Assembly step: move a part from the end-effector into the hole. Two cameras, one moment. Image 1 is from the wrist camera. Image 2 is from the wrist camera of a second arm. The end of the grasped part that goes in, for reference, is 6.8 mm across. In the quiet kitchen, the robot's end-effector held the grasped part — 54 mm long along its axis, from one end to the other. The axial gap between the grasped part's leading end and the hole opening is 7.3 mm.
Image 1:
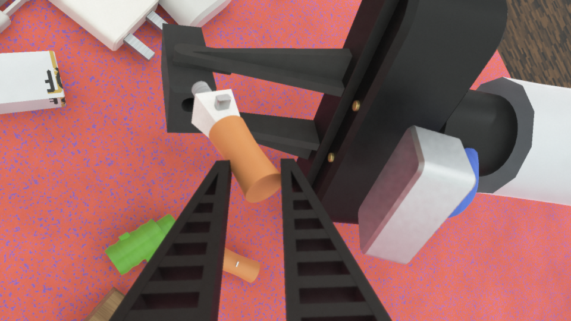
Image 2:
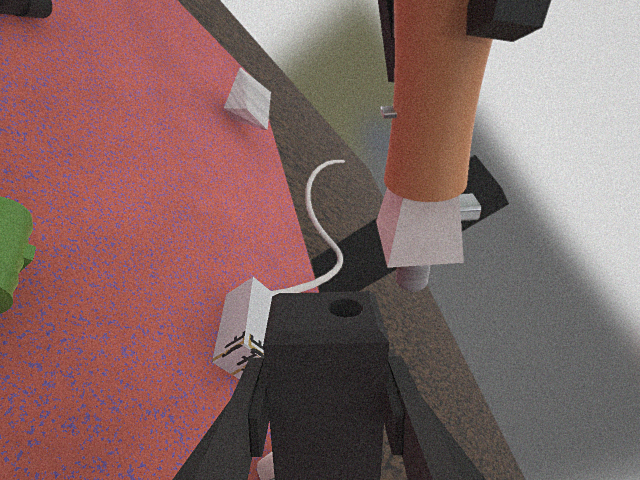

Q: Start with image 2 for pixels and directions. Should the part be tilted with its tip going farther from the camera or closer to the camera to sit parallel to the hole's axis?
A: closer
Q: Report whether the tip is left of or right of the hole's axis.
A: right
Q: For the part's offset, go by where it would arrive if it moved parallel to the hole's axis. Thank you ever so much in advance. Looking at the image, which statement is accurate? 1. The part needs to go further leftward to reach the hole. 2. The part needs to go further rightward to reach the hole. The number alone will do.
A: 1
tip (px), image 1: (199, 87)
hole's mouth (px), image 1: (190, 105)
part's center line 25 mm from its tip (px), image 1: (226, 129)
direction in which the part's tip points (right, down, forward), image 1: [-0.51, -0.71, 0.49]
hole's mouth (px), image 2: (345, 307)
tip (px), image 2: (411, 280)
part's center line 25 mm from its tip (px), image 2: (424, 180)
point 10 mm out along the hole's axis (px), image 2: (345, 267)
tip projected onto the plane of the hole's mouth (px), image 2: (409, 309)
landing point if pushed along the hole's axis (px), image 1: (197, 77)
